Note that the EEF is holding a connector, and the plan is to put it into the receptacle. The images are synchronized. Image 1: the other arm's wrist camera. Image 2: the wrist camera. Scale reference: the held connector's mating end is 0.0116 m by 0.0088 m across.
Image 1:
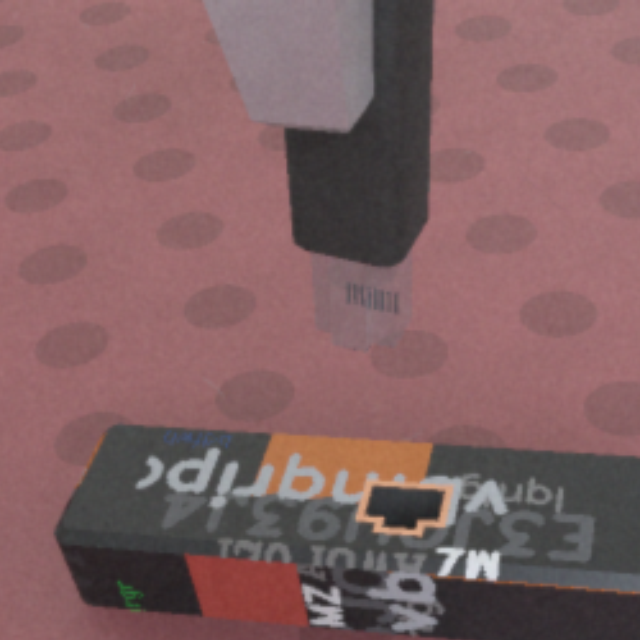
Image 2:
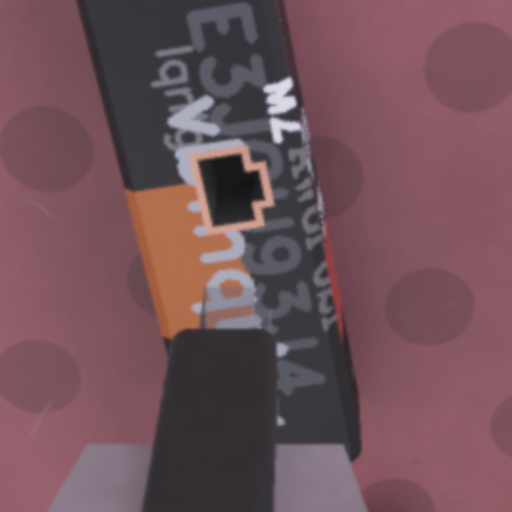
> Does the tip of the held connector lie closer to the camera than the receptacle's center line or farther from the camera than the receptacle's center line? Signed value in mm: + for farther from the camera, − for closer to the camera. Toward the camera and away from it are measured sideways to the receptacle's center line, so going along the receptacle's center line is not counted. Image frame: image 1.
-1.1
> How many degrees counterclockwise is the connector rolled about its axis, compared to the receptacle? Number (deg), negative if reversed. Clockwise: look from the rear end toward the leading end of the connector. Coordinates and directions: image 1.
-10
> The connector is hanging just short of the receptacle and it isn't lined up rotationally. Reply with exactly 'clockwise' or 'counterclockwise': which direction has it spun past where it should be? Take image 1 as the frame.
clockwise
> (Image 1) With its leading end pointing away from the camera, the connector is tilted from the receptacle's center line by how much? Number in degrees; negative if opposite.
3
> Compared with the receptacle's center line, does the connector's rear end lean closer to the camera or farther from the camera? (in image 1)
Closer
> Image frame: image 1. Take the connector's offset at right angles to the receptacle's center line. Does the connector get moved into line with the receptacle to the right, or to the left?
right
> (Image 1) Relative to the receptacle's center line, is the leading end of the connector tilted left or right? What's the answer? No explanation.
Left
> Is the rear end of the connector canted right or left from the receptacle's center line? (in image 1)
Right
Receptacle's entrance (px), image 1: (405, 503)
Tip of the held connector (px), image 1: (363, 325)
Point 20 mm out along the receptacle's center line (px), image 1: (395, 407)
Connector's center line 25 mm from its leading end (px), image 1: (359, 160)
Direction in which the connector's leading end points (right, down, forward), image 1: [0.01, 0.61, 0.79]
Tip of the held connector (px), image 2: (229, 324)
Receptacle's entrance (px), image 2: (226, 190)
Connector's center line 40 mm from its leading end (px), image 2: (214, 494)
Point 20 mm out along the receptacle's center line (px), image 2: (219, 252)
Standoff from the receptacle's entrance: 35.8 mm
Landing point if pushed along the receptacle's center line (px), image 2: (241, 203)
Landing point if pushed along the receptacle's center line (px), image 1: (386, 510)
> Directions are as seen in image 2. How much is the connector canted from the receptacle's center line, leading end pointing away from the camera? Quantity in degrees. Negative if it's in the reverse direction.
5
